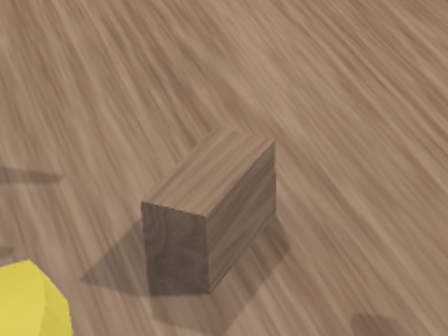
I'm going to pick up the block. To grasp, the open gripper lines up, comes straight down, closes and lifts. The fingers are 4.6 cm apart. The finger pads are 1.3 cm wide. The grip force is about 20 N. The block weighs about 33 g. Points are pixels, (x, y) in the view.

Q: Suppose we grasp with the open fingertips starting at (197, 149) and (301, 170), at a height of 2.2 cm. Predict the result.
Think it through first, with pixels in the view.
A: Way in: clear.
The fingers overlap it by 1.3 cm from their tips.
Width at the pads: 2.6 cm
Once gripped, the pads press on it head-on.
Weight: about 33 g
Center of mass: (212, 207), 2.9 cm horizontally from the middle of where it's gripped
The pads can hold that.
Answer: It's held firmly, and lifts cleanly.
